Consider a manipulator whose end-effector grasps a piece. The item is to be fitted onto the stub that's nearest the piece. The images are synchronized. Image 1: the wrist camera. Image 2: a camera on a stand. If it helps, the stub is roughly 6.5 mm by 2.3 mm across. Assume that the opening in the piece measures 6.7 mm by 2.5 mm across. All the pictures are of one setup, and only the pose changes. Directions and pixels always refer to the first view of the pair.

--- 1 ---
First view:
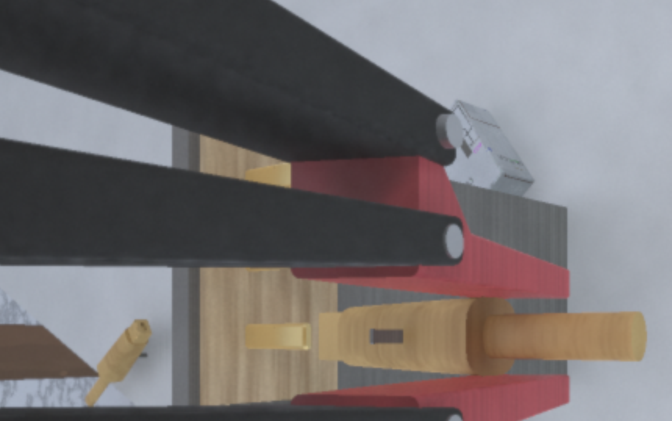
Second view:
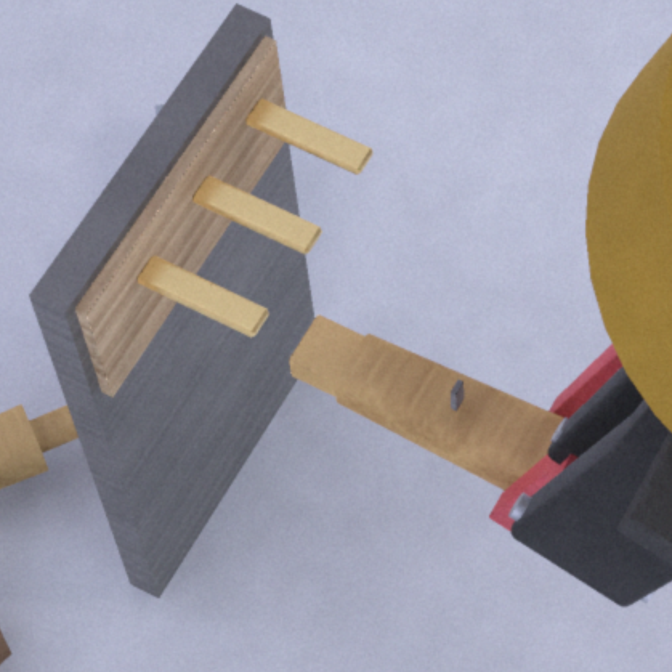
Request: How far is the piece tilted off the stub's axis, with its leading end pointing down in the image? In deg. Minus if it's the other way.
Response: 0
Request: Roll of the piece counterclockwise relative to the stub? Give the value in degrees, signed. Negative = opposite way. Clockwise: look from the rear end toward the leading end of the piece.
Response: 0
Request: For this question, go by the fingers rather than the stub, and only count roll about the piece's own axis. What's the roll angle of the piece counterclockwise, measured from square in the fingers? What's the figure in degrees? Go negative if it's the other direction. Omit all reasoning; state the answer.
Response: 0
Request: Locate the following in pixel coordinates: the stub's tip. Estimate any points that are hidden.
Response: [308, 336]

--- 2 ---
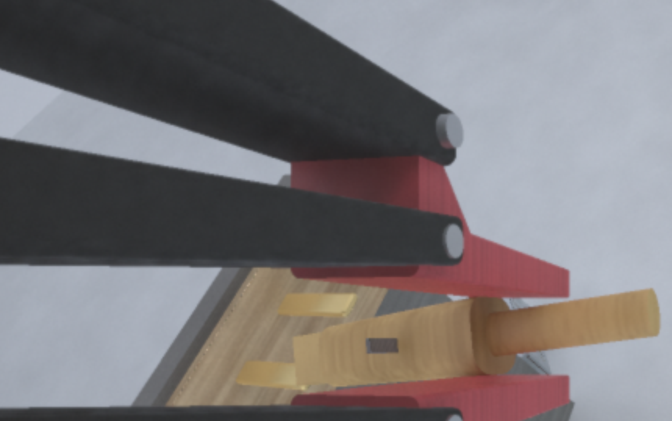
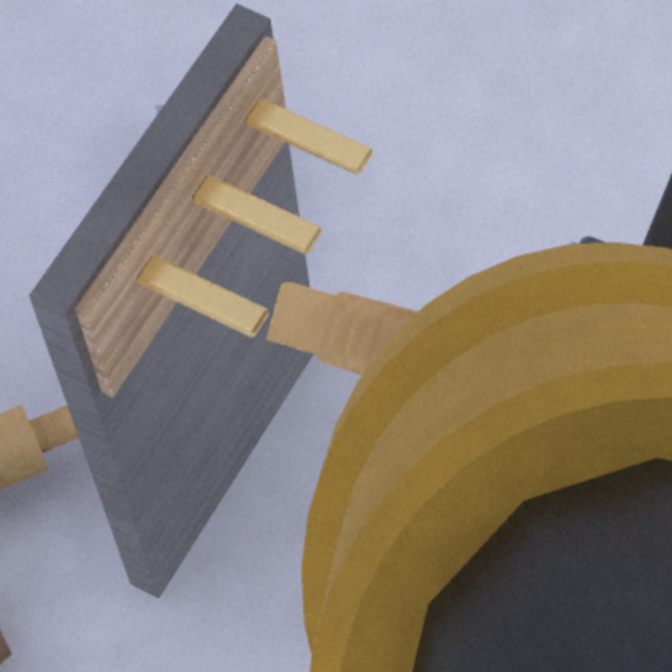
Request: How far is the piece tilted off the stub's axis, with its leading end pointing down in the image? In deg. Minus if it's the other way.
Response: 9
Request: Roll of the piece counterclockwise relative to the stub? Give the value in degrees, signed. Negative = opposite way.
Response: 30
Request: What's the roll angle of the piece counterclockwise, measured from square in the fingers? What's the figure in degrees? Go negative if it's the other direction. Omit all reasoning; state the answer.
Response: 0
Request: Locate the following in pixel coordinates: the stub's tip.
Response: [311, 377]

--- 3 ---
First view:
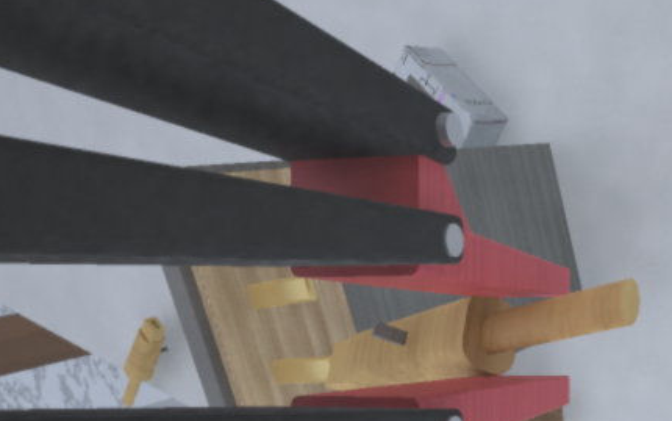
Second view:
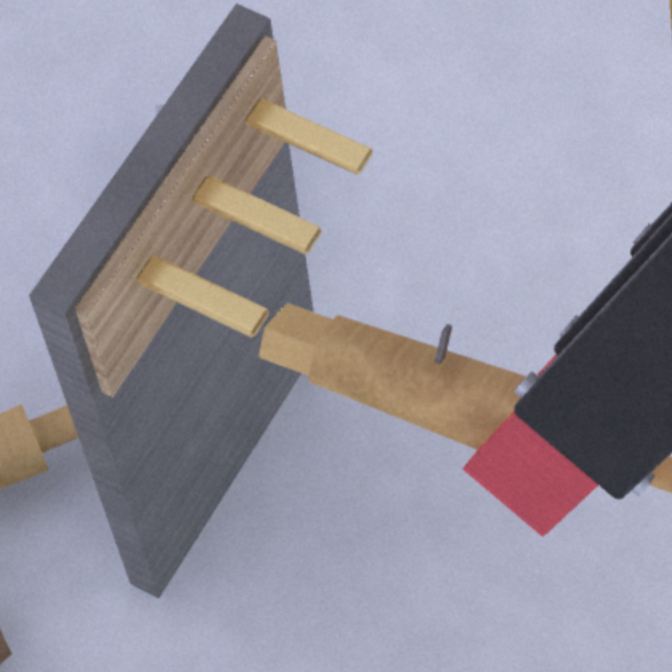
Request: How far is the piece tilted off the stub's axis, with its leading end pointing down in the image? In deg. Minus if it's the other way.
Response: 6
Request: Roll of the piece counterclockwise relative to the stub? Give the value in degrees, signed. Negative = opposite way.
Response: -34
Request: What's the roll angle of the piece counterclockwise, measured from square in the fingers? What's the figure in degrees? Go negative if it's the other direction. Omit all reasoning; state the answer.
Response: -18
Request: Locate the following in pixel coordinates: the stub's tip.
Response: [336, 368]

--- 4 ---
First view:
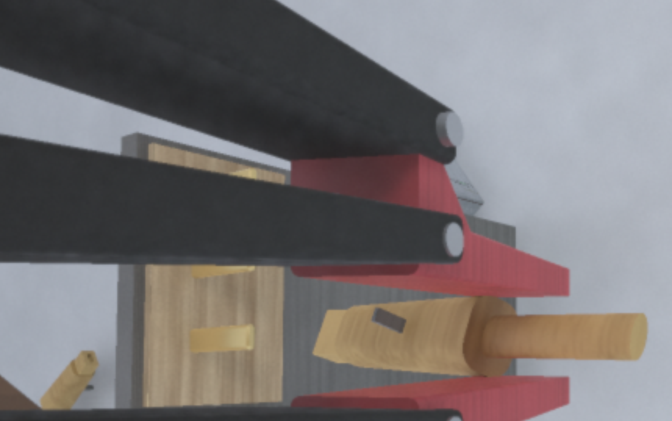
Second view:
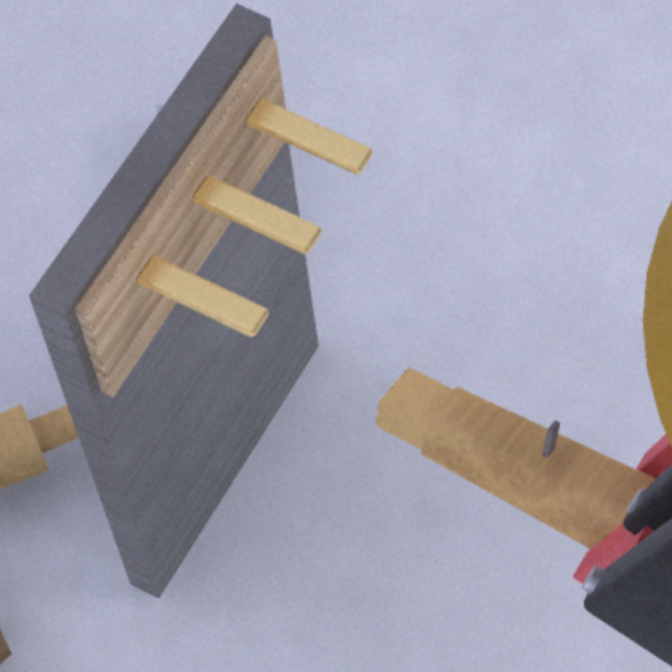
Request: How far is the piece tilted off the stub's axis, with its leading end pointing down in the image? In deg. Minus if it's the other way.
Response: -2
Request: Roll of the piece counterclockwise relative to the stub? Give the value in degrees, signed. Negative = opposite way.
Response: -17
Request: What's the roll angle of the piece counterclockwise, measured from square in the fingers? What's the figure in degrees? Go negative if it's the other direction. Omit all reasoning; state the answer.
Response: -20
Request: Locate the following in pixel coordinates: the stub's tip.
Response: [251, 336]
